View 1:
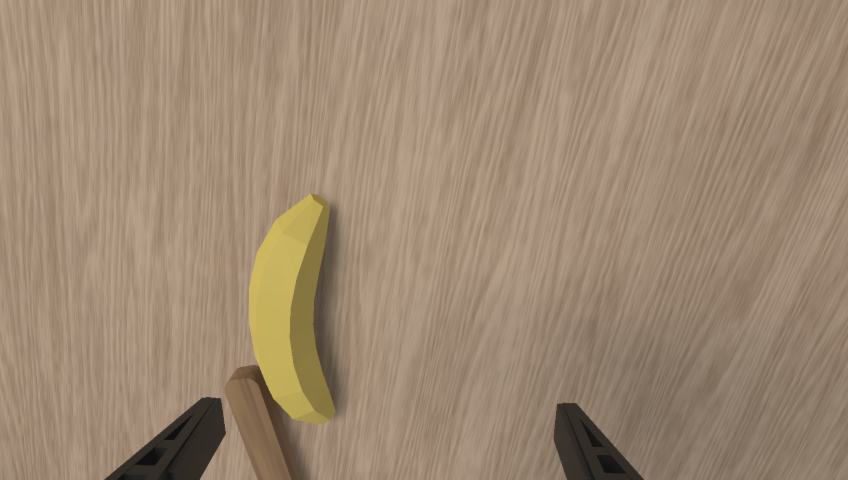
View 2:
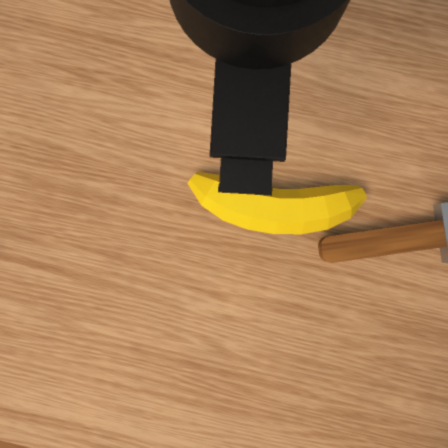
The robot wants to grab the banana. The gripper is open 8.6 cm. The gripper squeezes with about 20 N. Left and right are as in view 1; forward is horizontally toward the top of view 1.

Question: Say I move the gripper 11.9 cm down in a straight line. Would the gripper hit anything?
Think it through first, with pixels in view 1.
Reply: Path of the gripper's tip: (388, 418) to (408, 258)
Height above the table: 11.6 cm to -0.3 cm
After 9.2 cm, a finger hits the banana at (296, 278).
Answer: Yes.
